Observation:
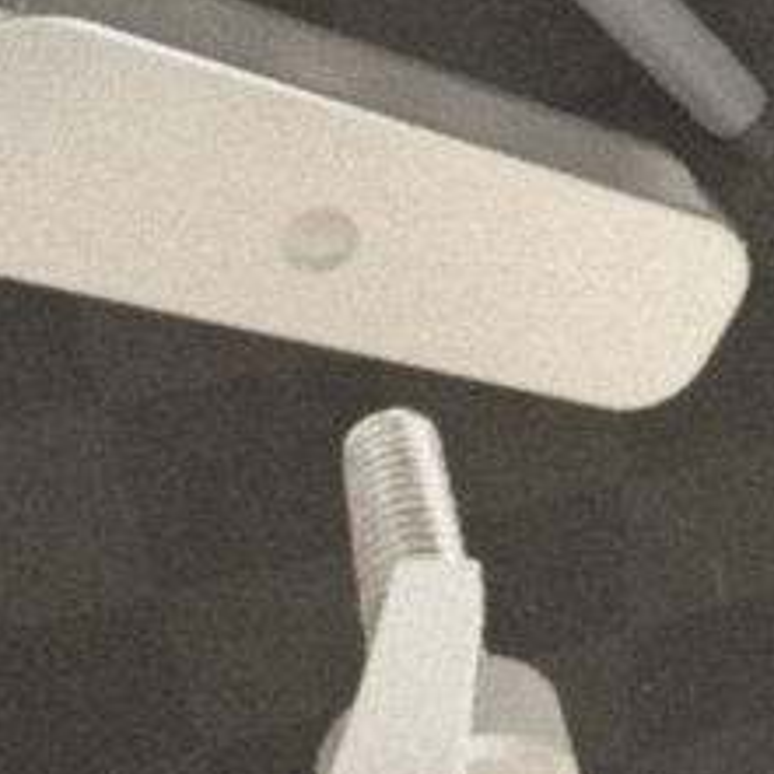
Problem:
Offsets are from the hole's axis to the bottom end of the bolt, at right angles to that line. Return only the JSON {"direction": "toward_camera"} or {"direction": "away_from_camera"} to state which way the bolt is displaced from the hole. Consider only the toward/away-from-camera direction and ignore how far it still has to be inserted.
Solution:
{"direction": "toward_camera"}

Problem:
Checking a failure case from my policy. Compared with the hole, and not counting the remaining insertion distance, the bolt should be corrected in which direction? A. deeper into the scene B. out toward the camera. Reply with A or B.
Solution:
A

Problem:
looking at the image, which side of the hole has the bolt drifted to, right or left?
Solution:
right

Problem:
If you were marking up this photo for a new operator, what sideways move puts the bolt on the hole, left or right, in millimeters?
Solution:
Left, 4.8 mm
